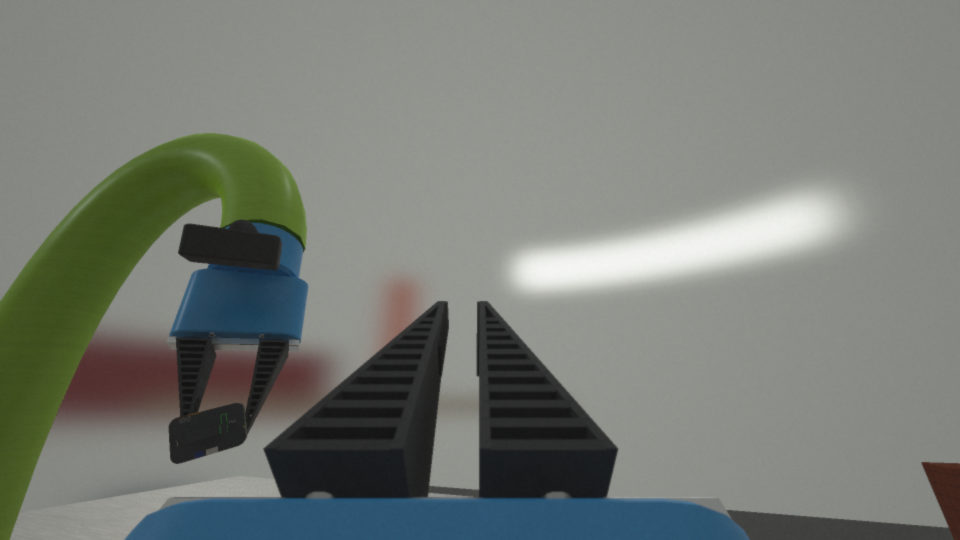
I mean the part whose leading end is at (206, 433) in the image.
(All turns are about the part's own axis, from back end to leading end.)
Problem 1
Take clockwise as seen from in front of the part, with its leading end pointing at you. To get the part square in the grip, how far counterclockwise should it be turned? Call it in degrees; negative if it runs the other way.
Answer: -13.8
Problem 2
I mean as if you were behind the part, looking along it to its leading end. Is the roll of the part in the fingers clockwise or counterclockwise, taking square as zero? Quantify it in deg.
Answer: 13.8 degrees clockwise
